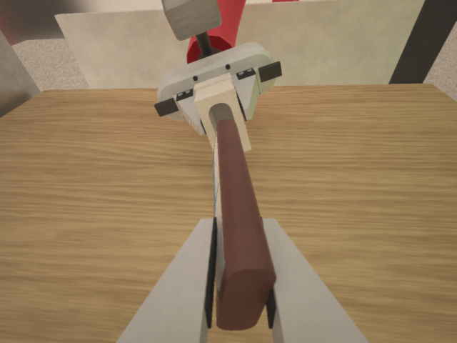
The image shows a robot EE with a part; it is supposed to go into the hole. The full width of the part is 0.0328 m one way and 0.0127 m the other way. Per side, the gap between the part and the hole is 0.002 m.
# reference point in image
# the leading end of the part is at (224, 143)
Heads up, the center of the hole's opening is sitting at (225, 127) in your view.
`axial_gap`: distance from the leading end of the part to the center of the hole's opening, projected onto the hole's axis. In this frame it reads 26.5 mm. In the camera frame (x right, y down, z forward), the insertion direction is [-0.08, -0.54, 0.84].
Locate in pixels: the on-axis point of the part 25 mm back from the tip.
(226, 164)
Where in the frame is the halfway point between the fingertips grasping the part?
(237, 227)
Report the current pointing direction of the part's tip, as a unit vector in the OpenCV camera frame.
[-0.07, -0.55, 0.83]
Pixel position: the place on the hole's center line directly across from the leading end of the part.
(227, 142)
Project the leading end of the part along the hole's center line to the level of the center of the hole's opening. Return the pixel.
(222, 128)
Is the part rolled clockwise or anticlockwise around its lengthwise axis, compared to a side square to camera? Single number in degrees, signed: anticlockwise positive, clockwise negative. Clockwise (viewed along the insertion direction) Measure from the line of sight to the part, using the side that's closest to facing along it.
-14
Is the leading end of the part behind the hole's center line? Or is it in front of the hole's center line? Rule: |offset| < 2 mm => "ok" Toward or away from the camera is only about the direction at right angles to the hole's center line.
ok
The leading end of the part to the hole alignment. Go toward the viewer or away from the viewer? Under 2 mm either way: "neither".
neither
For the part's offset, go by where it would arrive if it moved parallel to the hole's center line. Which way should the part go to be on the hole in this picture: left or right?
right
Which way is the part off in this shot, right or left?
It's off to the left.
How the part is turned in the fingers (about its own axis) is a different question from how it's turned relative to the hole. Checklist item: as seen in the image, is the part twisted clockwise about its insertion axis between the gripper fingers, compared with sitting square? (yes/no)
Yes
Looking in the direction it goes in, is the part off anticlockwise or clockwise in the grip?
clockwise
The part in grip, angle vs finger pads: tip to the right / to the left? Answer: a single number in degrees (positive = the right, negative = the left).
-5
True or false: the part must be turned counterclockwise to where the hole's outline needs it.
True
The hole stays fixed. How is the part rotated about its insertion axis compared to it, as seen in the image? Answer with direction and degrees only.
clockwise 25 degrees
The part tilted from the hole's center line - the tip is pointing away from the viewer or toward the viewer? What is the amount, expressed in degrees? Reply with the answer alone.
1 degree toward
